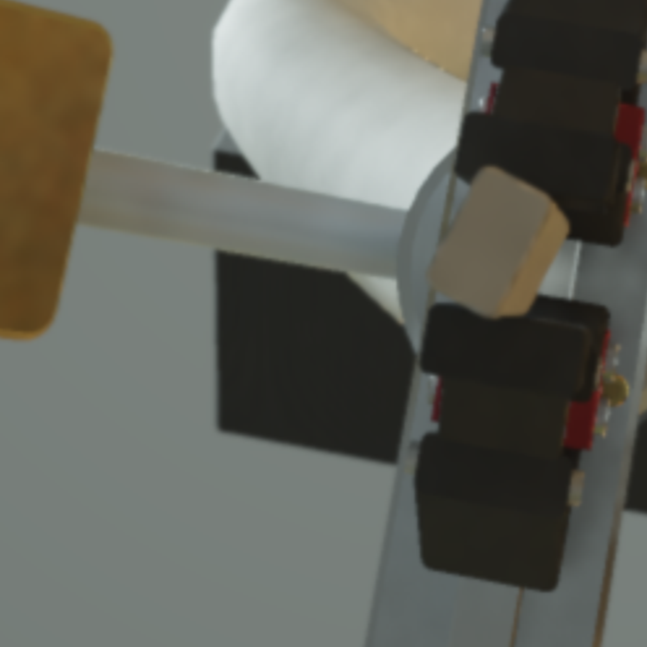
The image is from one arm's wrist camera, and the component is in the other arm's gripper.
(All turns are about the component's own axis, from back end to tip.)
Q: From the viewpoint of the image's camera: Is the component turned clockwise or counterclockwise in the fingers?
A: Clockwise
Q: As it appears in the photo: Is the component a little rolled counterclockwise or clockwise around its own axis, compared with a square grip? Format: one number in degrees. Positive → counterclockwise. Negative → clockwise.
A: -18
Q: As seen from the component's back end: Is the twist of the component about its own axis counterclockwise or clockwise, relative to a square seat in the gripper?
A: Counterclockwise
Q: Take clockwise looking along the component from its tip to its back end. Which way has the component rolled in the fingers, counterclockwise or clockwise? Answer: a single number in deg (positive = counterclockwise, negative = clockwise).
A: -18
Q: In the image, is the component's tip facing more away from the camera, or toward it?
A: Toward
